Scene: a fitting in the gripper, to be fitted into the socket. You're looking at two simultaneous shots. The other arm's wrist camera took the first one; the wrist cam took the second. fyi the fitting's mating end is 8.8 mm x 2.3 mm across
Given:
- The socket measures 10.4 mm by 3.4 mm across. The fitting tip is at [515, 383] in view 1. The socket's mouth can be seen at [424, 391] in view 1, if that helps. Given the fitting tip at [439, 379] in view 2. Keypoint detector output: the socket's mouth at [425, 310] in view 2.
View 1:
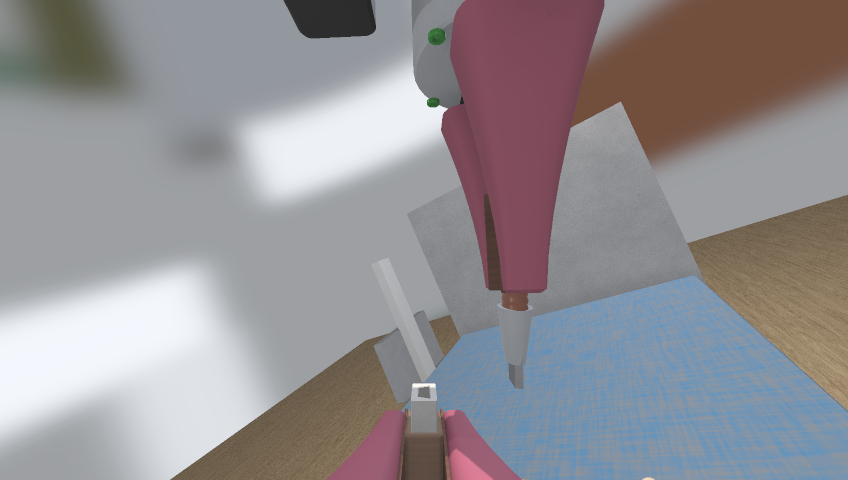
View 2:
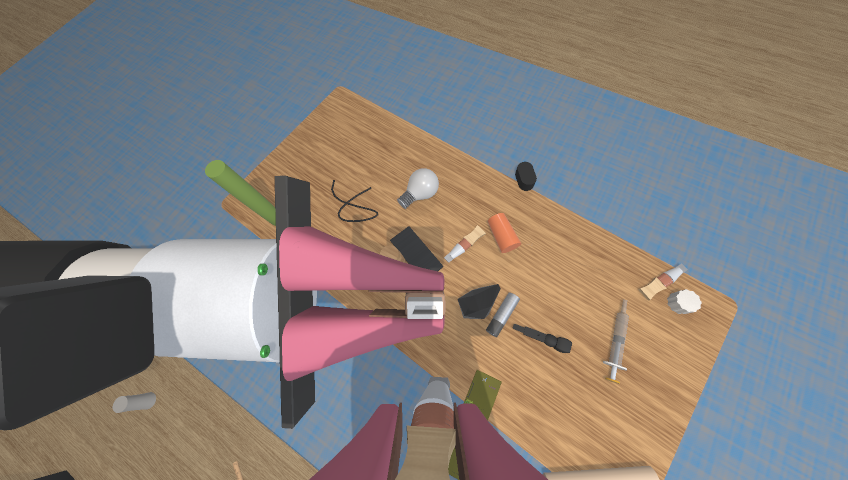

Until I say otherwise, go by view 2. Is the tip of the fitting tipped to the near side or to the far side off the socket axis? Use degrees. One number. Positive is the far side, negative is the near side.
1
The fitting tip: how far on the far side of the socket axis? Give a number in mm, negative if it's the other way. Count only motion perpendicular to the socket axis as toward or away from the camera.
28.9
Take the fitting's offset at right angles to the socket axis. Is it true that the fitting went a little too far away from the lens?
Yes
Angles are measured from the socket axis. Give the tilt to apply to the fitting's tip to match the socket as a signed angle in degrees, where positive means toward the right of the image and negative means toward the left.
-6°
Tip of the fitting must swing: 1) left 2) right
1
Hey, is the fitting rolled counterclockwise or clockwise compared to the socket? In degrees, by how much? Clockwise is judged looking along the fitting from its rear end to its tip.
0°
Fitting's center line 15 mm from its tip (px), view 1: [514, 335]
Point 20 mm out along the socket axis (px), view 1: [424, 322]
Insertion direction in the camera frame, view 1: [0.00, 0.99, -0.12]
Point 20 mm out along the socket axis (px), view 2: [424, 325]
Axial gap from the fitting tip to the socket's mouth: 0.6 mm
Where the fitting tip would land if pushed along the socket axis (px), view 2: [439, 378]
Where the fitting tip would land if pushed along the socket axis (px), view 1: [515, 385]
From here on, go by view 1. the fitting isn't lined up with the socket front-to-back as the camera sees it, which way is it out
back, away from the camera
